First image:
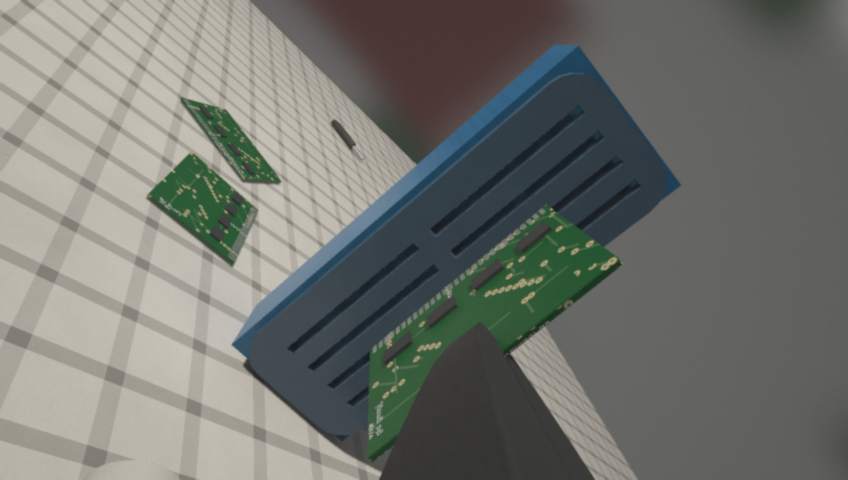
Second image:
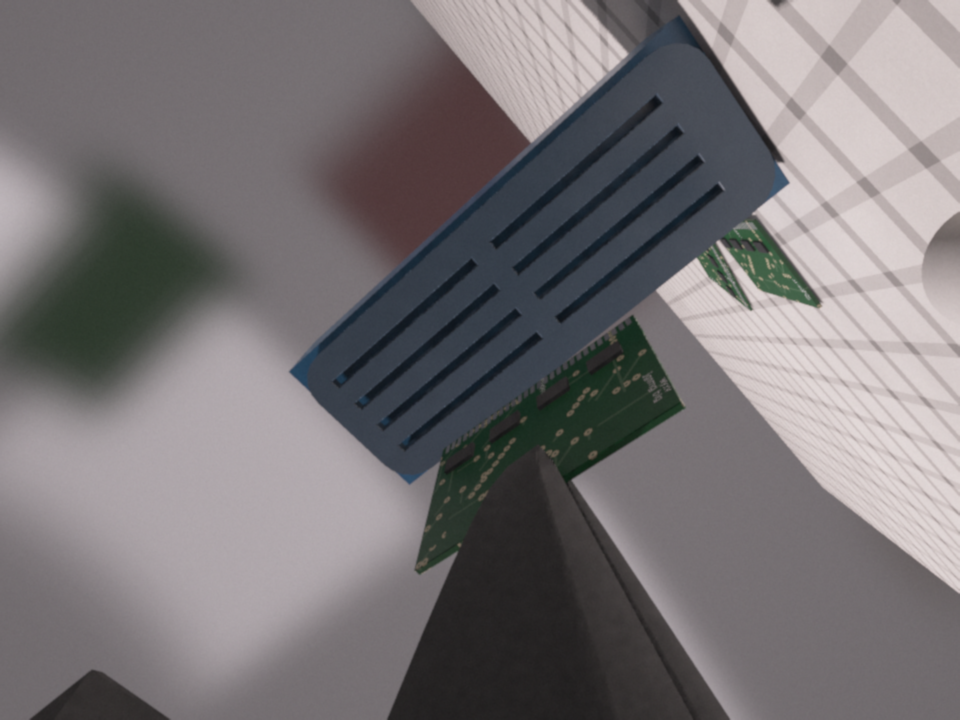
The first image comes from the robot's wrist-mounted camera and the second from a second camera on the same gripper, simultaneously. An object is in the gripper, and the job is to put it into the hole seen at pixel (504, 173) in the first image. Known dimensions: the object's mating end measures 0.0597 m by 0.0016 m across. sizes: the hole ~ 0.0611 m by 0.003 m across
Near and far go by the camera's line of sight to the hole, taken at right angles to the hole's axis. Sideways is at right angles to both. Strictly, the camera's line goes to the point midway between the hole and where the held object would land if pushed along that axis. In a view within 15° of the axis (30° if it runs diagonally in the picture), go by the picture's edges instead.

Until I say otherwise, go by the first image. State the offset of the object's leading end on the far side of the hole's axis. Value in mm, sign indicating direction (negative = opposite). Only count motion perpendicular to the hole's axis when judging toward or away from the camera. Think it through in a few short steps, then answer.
The first image: leading end at (457, 280), hole at (504, 173)
The second image: leading end at (533, 387), hole at (467, 393)
Let g be the gap along the axis, d the offset away from the first image's camera, and s the offset to the right in the first image
s ≈ -22.8 mm
In the first image it looks 16.8 mm out along the axis: 0.27 g + 0.94 d + 0.23 s = 16.8
In the second image it looks -2.1 mm out along the axis: 0.39 g - 0.85 d + 0.36 s = -2.1
Solving: g = 41.1 mm, d = 11.7 mm
Final answer: 11.7
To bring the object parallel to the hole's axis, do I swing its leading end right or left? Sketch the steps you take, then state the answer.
Leading end at (457, 280)
20 mm back along its center line: (470, 311)
If it were straight, that would be at (463, 316)
The difference has a component of 8.1 px right
At about 4.41 px/mm, that's 8.1 / 4.41 = 1.8 mm
Its rear end leans asin(1.8 / 20) = 5° that way, so its leading end points left
Final answer: Right
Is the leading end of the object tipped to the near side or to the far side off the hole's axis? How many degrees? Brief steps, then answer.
If it were straight, the object would be seen about 24° from end-on
It's seen about 22° from end-on
Its rear end leans 24 - 22 = 2° to the near side, so its leading end points to the far side
Final answer: Far side, 2°
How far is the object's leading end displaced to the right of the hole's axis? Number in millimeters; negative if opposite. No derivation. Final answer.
-22.8
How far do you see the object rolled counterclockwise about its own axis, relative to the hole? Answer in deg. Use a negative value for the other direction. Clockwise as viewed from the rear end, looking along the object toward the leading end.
-1
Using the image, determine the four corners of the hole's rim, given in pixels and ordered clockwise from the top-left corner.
(429, 229), (579, 105), (585, 112), (435, 236)
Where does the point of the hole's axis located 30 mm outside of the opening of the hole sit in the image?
(520, 198)
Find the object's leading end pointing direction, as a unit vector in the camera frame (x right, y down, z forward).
[-0.08, -0.28, 0.96]
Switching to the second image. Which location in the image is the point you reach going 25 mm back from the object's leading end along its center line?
(535, 440)
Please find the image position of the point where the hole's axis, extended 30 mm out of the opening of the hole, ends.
(466, 436)
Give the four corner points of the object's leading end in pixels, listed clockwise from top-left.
(446, 446), (629, 316), (633, 321), (450, 450)
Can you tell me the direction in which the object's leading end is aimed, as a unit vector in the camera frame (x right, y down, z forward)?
[0.07, -0.40, 0.92]
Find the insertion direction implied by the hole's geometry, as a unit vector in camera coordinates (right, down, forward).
[0.00, -0.34, 0.94]
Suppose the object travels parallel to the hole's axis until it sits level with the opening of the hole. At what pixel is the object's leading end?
(521, 338)
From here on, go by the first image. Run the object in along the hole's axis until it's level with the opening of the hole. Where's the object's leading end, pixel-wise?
(449, 230)
